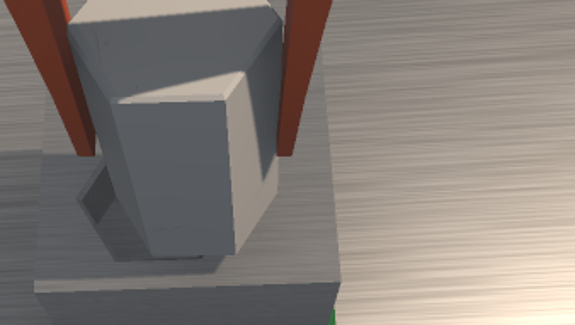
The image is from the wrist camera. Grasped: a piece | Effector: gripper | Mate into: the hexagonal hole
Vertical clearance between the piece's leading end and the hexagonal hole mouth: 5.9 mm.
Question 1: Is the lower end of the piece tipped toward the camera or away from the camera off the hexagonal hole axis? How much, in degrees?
toward, 3 degrees

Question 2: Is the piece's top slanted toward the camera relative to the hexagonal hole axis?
no

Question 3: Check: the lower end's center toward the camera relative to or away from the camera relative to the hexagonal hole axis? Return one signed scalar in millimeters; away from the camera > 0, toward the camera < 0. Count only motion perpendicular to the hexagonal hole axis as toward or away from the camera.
-5.2

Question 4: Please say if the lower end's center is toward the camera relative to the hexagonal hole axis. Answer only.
yes

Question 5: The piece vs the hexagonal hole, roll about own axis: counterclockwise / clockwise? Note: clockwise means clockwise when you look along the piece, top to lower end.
clockwise

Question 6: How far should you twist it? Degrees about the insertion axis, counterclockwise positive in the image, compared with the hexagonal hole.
+2
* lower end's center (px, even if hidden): (196, 195)
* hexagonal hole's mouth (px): (158, 194)
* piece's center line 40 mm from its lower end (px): (175, 48)
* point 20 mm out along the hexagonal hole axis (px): (147, 138)
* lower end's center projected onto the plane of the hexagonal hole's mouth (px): (197, 210)
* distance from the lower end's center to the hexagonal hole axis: 9.4 mm
